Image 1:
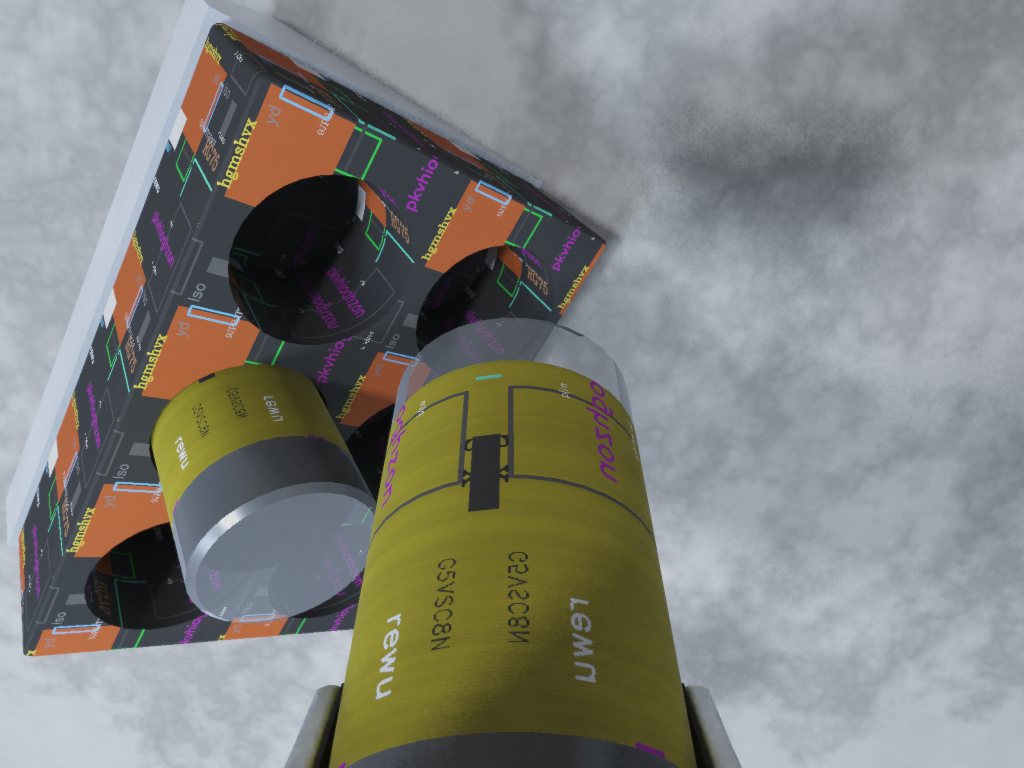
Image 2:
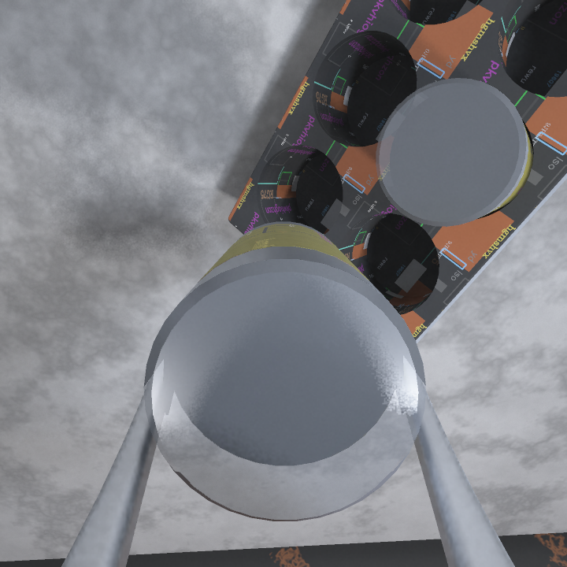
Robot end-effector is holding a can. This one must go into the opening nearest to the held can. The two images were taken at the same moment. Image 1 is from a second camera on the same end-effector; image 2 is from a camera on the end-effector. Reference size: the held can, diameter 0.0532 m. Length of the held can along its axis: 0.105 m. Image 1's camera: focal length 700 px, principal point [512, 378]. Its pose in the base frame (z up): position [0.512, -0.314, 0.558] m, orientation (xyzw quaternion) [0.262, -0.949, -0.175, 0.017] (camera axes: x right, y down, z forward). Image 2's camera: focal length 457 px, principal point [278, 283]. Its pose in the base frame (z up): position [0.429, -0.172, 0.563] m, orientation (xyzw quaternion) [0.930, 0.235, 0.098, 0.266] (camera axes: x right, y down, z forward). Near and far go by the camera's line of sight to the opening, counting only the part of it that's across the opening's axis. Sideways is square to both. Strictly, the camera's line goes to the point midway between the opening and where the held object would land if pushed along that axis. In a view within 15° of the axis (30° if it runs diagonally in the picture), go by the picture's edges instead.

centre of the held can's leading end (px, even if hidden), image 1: [512, 404]
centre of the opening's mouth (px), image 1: [327, 265]
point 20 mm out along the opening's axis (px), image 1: [350, 299]
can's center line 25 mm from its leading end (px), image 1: [512, 488]
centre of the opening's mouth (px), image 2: [385, 265]
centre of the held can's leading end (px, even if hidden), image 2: [283, 286]
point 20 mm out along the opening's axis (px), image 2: [373, 271]
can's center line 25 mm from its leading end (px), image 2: [283, 300]
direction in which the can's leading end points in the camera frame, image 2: [0.01, -0.20, 0.98]
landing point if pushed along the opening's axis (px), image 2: [351, 260]
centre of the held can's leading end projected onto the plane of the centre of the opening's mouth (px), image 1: [388, 253]

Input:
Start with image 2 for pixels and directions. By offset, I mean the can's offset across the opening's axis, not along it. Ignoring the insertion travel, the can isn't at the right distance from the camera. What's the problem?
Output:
It's too far from the camera.

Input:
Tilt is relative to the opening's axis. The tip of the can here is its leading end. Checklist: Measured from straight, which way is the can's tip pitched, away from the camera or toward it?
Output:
The tip is pitched 27° away from the camera.

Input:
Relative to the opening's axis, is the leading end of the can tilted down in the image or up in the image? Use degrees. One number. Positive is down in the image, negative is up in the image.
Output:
-12

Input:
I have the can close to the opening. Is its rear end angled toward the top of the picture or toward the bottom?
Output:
Bottom

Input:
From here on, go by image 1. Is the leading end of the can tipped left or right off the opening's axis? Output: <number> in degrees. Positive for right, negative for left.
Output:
27

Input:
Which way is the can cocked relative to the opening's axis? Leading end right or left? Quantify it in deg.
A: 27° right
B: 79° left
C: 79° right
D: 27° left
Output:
A
